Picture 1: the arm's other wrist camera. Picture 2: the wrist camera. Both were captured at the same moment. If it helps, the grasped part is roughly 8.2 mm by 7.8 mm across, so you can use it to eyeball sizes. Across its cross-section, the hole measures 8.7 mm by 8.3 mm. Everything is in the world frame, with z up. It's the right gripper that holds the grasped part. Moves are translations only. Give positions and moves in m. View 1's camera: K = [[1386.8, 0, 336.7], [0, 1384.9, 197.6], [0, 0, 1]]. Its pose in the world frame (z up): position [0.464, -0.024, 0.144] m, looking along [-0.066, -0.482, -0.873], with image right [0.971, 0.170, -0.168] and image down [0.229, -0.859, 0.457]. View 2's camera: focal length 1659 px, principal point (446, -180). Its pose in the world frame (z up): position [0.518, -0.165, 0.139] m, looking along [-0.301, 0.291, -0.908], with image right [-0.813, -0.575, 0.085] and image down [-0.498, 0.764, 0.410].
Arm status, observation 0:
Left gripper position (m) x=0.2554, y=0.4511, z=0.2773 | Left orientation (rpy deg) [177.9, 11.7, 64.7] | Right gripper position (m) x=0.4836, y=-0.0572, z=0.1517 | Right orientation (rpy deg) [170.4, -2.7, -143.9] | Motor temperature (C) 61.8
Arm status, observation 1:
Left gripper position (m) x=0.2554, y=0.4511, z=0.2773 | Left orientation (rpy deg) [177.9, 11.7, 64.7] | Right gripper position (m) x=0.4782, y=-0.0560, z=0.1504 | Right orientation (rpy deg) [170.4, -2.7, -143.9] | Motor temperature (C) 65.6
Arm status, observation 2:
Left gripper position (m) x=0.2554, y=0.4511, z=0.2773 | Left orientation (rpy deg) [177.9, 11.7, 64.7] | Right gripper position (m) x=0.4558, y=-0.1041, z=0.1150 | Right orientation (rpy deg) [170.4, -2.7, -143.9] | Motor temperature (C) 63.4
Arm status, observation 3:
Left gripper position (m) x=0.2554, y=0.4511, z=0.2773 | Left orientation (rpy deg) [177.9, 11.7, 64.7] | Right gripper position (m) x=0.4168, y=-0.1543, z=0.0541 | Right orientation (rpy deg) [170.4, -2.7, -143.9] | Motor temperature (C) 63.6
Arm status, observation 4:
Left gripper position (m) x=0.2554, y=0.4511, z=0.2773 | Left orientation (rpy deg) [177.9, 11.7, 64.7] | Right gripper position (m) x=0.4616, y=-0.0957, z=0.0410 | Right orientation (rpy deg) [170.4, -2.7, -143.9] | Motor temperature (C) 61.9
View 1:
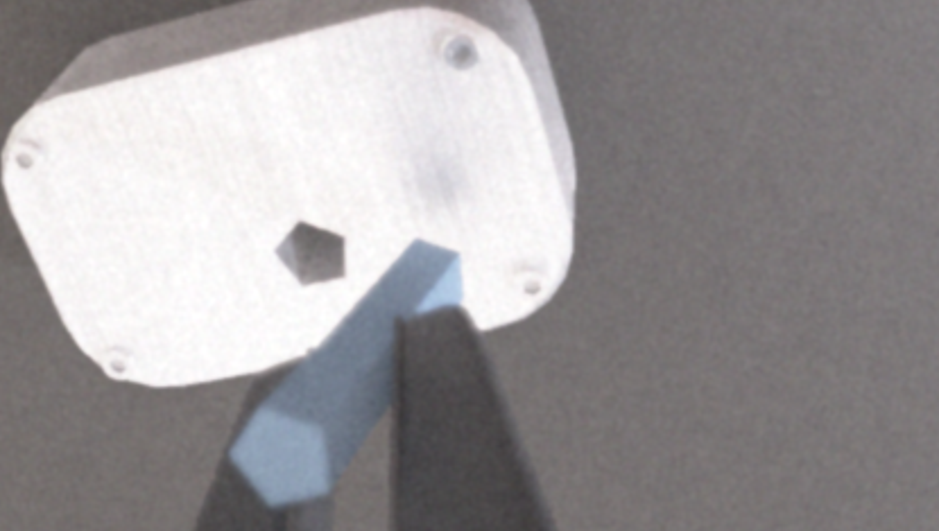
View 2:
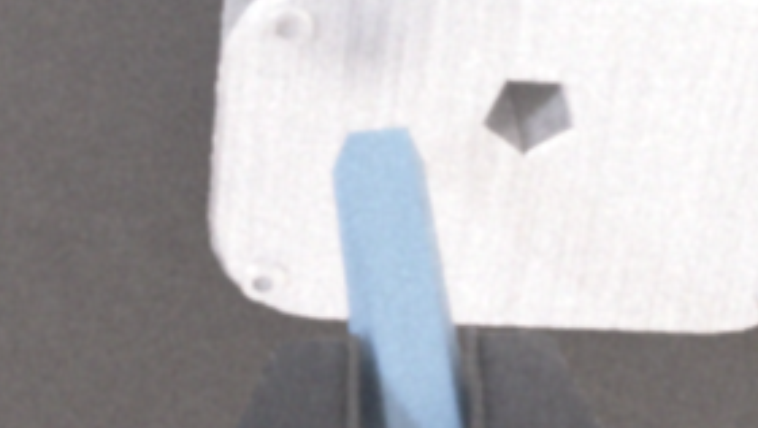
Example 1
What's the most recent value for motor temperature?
61.9 C
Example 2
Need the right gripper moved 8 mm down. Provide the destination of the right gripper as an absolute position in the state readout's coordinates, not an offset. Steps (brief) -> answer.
Now at x=0.4616, y=-0.0957, z=0.0410
Move by x=0.0000, y=0.0000, z=-0.0080
x: 0.4616 + 0.0000 = 0.4616
y: -0.0957 + 0.0000 = -0.0957
z: 0.0410 - 0.0080 = 0.0330
Final answer: x=0.4616, y=-0.0957, z=0.0330
